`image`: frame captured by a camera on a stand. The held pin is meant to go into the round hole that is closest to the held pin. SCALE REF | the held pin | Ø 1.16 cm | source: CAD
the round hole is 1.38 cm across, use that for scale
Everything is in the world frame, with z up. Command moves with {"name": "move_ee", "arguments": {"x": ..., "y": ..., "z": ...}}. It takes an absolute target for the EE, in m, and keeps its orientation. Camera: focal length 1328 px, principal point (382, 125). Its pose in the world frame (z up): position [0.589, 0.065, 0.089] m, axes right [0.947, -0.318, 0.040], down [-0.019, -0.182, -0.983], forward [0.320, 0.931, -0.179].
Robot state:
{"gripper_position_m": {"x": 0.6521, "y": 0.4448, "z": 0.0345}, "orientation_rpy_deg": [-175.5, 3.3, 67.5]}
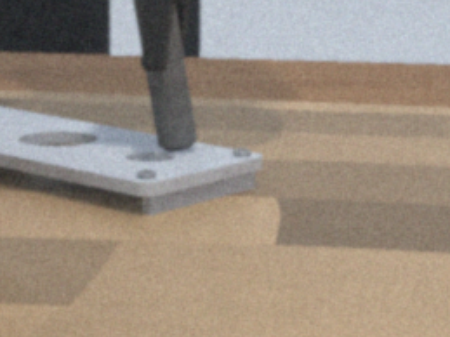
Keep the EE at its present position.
{"name": "move_ee", "arguments": {"x": 0.6521, "y": 0.4448, "z": 0.0345}}

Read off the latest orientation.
[-175.5, 3.3, 67.5]
